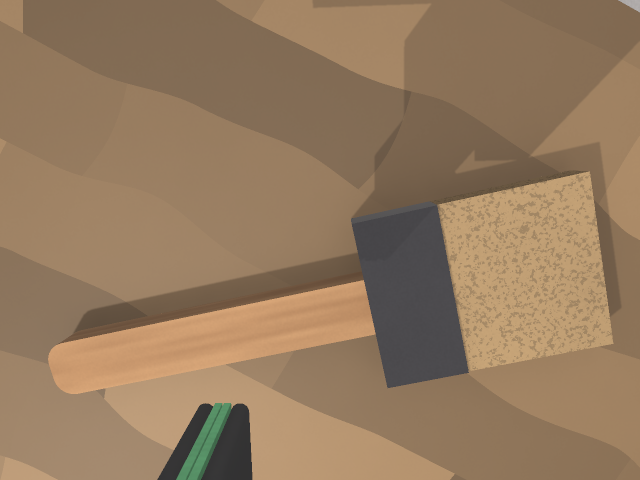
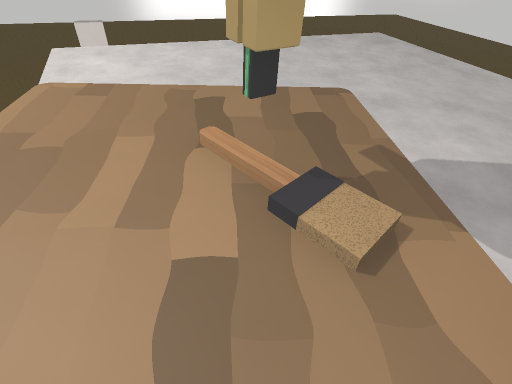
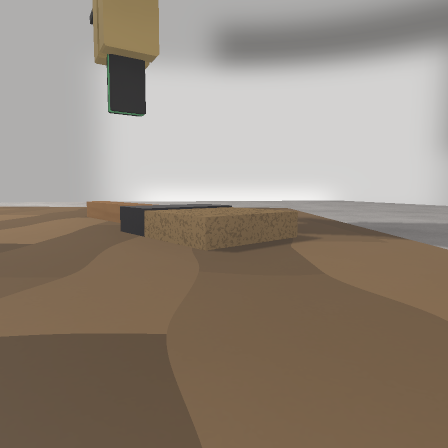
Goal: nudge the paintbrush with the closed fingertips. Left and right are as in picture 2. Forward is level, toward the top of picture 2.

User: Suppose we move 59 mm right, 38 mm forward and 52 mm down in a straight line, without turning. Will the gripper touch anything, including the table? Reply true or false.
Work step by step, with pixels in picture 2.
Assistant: Path of the gripper's tip: (259, 94) to (322, 138)
Height above the table: 68 mm to 16 mm
Nothing is in the way.
Answer: false
